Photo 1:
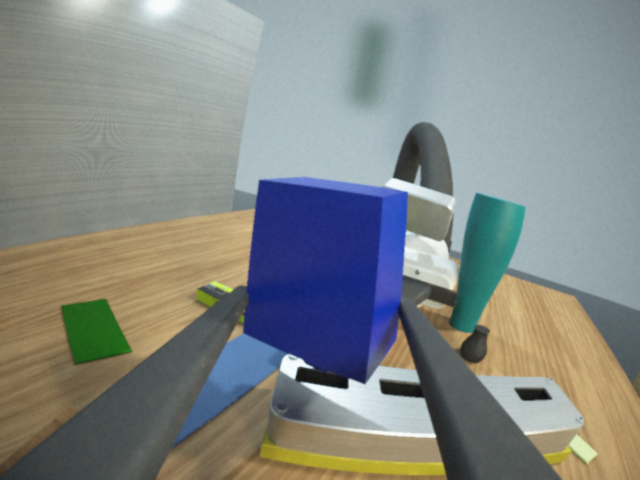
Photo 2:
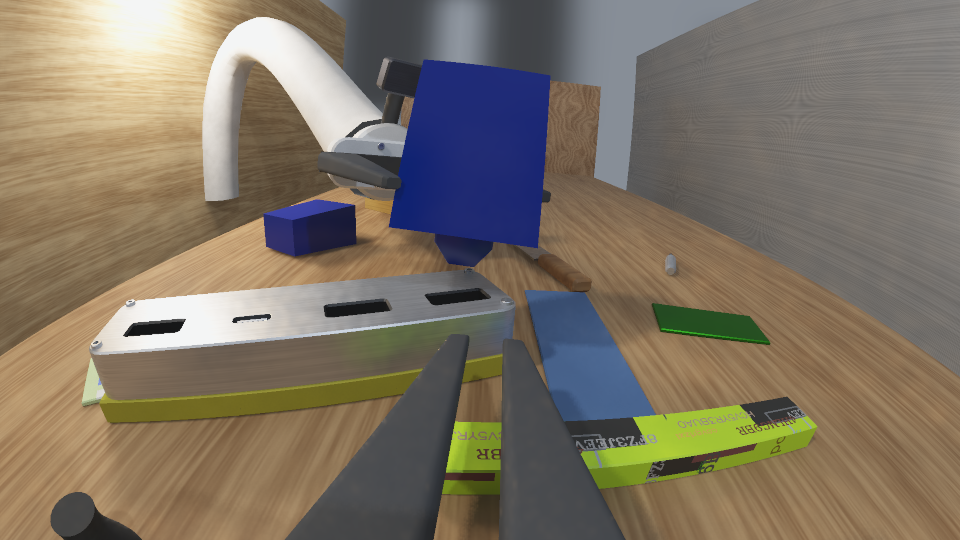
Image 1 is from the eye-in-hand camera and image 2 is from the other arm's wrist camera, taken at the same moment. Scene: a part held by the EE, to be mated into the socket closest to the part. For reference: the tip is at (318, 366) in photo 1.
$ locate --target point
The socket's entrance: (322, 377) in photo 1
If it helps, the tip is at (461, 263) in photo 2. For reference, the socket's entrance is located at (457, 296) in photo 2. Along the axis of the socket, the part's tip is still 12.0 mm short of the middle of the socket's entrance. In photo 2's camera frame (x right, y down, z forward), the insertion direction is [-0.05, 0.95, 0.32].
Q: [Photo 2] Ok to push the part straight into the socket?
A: No. Tilt the part's top 5° left and 2° towards the camera, pivoting on its tip. Roll it 26° counterclockwise, as seen from its top. Move the part 1 mm left and 8 mm towards the camera. Then slide it straight in.

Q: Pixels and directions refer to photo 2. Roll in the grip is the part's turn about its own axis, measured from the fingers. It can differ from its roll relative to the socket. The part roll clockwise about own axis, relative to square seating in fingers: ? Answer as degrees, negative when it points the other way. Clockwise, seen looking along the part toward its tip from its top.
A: 27
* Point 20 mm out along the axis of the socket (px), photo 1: (330, 345)
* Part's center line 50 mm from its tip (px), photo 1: (327, 265)
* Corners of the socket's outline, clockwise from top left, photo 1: (298, 366), (347, 374), (347, 388), (296, 380)
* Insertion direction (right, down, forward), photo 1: [-0.17, 0.95, 0.27]
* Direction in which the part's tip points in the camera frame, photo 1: [-0.08, 0.96, 0.27]
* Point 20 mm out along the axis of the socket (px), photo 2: (459, 251)
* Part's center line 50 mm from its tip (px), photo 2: (476, 148)
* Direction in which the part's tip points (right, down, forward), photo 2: [-0.14, 0.95, 0.28]
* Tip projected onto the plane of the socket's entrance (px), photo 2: (460, 289)
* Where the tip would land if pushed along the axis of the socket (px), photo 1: (314, 385)
